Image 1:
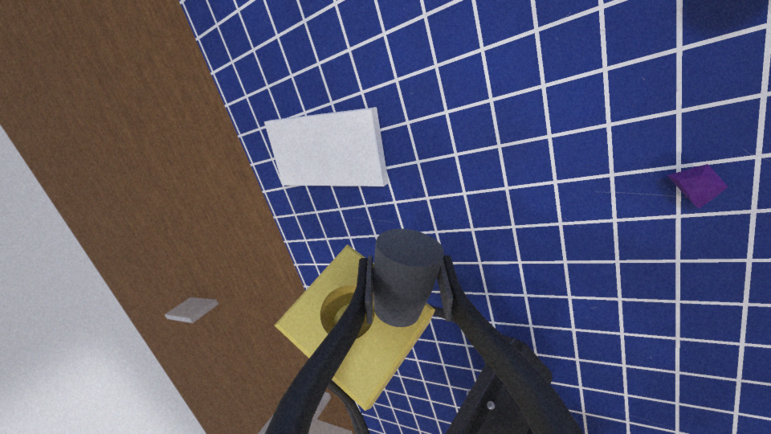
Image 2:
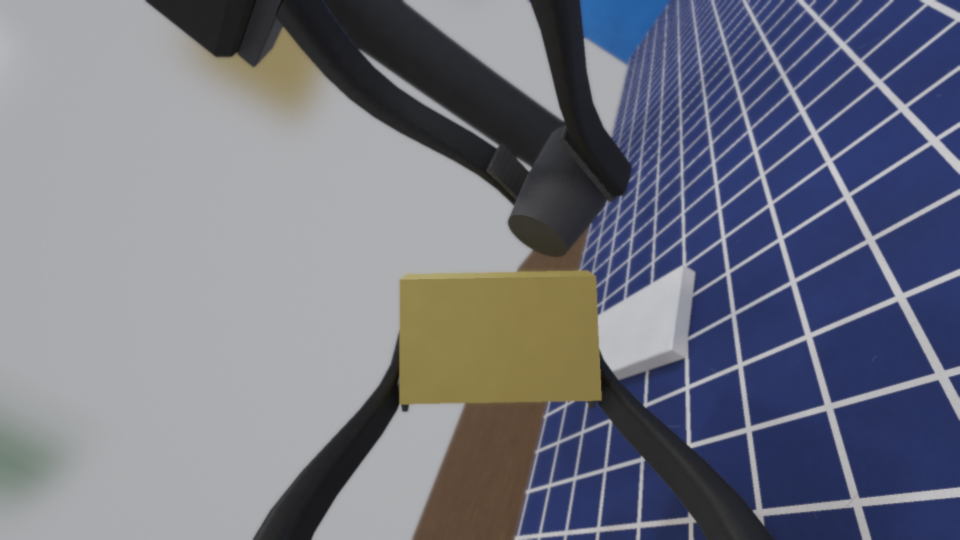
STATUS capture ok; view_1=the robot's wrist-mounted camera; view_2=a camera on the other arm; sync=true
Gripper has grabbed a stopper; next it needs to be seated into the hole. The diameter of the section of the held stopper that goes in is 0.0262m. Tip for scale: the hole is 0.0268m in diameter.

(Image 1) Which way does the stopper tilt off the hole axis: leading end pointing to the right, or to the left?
left
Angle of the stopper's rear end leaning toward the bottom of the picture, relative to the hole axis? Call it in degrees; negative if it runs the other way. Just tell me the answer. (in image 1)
-33
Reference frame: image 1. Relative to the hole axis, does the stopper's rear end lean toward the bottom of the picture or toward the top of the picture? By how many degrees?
33° up
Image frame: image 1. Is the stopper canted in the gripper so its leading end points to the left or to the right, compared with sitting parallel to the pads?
left
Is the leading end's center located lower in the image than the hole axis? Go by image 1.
yes
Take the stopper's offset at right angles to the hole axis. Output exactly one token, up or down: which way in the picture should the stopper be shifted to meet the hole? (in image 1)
up
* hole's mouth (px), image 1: (347, 312)
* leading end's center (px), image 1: (396, 309)
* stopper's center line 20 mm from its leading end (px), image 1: (404, 273)
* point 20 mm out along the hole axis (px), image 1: (341, 301)
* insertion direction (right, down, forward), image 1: [0.03, 0.49, 0.87]
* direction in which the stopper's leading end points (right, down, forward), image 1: [-0.14, 0.88, 0.45]
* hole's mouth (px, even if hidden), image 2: (491, 279)
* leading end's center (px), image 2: (536, 236)
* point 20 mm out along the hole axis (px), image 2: (490, 224)
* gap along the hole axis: 11.8 mm
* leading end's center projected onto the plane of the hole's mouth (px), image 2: (537, 274)
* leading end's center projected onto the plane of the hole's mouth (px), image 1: (396, 315)
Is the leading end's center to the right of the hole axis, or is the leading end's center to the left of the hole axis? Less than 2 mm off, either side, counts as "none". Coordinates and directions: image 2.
right
